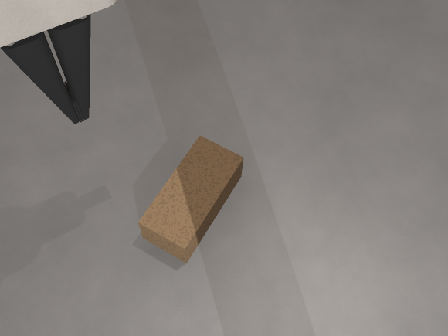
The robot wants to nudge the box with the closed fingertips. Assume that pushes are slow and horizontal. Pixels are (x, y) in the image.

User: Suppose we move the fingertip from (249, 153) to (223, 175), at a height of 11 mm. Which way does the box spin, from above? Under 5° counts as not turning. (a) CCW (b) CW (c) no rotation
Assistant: c
